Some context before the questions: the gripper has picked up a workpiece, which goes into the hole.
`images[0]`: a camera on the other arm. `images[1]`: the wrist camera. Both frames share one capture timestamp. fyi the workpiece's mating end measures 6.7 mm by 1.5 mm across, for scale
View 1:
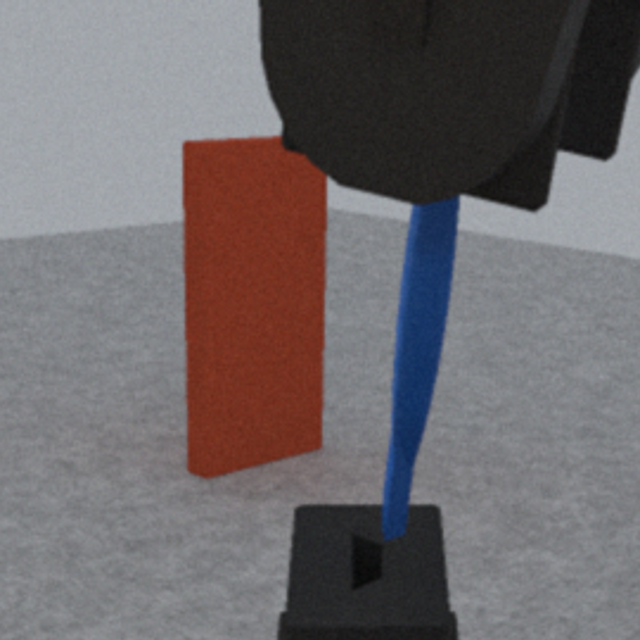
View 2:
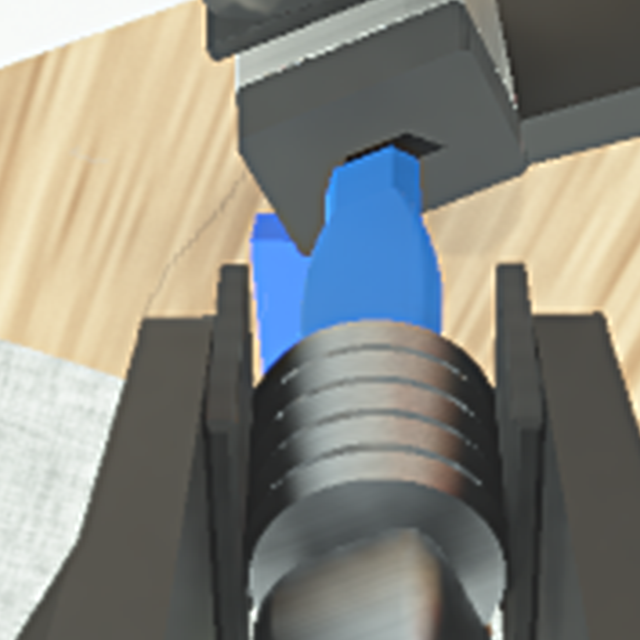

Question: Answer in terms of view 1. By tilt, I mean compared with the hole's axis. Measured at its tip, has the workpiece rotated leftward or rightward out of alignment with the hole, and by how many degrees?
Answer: Leftward, 6°
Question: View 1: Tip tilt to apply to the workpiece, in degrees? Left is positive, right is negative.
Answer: -6°
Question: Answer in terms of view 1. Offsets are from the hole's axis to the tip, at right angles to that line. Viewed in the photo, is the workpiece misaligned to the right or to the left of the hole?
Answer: Right
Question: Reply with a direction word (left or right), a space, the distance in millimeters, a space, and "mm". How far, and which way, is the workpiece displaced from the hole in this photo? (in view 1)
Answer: right 1.8 mm
